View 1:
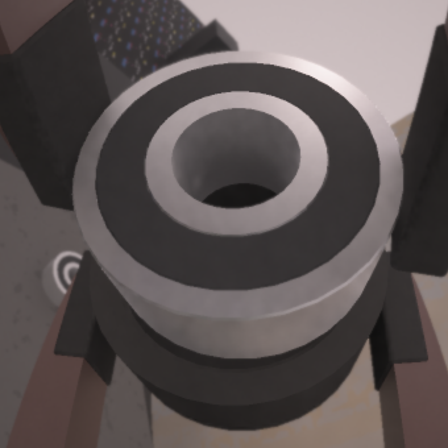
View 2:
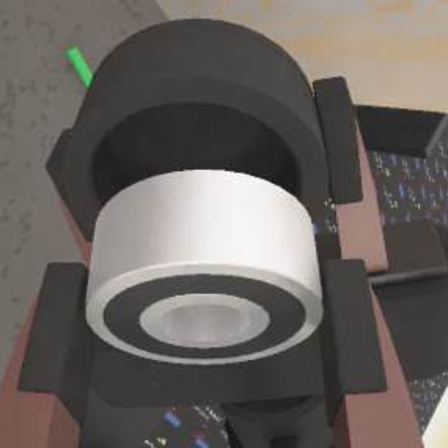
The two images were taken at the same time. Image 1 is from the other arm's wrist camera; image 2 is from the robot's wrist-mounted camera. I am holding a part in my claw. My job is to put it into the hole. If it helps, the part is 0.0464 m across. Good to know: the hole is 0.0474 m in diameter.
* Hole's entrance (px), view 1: [235, 253]
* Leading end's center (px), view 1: [242, 225]
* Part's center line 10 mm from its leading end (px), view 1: [239, 192]
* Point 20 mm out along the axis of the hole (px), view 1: [228, 186]
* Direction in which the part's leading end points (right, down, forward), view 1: [-0.02, 0.52, 0.86]
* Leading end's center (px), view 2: [203, 241]
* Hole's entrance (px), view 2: [194, 191]
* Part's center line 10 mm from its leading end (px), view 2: [204, 283]
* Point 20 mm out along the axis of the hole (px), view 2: [189, 260]
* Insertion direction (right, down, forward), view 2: [-0.02, -0.73, 0.68]
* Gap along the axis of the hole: 13 mm
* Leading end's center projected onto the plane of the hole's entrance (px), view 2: [206, 197]
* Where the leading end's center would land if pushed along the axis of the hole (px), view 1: [245, 265]
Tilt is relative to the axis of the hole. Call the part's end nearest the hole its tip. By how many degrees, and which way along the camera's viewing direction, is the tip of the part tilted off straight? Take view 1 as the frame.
7° away from the camera
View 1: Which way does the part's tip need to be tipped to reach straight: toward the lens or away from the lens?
Toward the lens, by 7°.
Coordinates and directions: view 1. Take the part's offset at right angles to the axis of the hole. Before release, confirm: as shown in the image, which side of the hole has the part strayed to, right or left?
Right
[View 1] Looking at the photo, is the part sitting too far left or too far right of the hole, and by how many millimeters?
Too far right, 2 mm
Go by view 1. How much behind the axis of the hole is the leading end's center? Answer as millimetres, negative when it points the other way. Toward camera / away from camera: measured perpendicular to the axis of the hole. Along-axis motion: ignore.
-3
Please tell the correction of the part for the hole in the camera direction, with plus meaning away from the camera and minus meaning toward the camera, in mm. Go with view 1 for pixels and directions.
+3 mm
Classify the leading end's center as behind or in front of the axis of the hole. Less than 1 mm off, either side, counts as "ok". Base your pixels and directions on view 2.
Behind
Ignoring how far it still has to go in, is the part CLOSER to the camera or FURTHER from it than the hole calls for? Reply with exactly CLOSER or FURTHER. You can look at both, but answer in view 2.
FURTHER
